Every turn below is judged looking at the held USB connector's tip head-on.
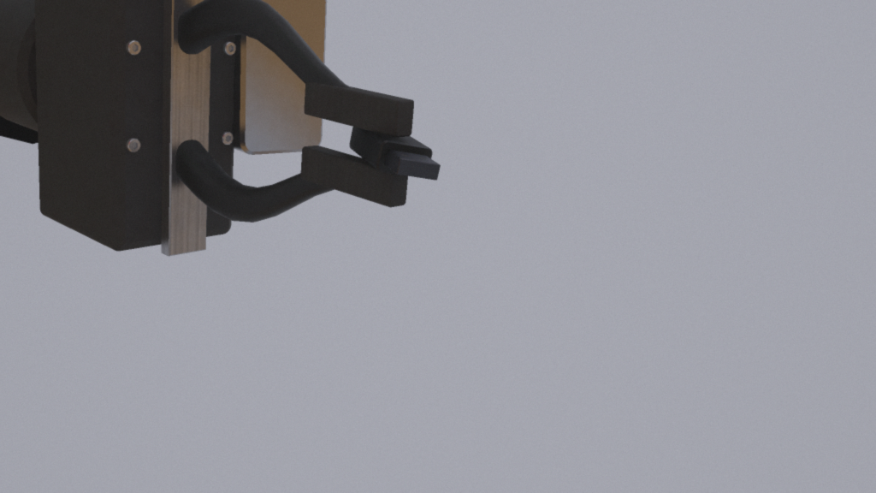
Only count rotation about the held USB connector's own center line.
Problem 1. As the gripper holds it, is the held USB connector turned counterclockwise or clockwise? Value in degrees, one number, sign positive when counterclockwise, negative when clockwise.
-8
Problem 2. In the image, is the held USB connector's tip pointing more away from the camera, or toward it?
toward
